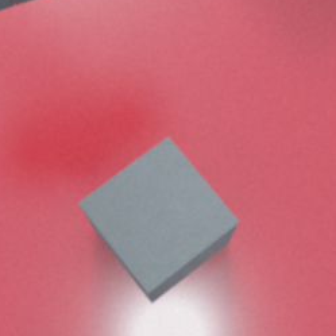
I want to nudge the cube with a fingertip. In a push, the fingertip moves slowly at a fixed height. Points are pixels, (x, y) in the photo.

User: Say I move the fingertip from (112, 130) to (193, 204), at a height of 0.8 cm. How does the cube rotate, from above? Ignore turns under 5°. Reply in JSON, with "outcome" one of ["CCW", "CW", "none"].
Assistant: {"outcome": "CW"}
